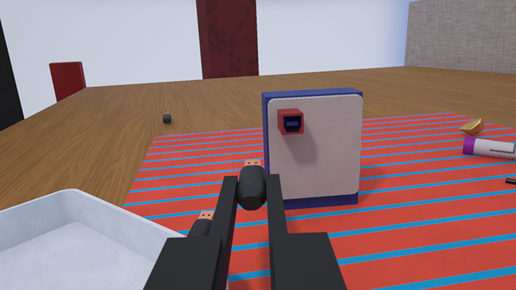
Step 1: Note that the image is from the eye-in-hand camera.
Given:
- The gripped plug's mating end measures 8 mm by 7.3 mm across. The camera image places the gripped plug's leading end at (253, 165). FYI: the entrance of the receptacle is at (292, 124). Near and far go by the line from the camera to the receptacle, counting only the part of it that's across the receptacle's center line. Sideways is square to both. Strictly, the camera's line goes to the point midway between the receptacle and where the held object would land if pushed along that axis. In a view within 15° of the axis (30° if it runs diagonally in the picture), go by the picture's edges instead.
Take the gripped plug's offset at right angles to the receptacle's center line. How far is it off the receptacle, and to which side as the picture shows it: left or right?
29.0 mm to the left
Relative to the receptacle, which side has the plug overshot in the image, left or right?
Left
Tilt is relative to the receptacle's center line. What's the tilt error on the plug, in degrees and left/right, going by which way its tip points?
5.0° right
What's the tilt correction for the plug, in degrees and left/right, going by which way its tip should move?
5.0° left
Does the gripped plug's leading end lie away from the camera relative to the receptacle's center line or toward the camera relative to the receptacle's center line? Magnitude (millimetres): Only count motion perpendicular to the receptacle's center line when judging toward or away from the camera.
away, 6.5 mm
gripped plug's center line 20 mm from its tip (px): (252, 180)
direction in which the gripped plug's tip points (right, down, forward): [0.01, -0.29, 0.96]
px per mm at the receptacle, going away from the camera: 1.7
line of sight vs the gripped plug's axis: 20.2 degrees
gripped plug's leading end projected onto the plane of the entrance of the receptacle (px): (250, 156)
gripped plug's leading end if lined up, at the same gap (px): (298, 131)
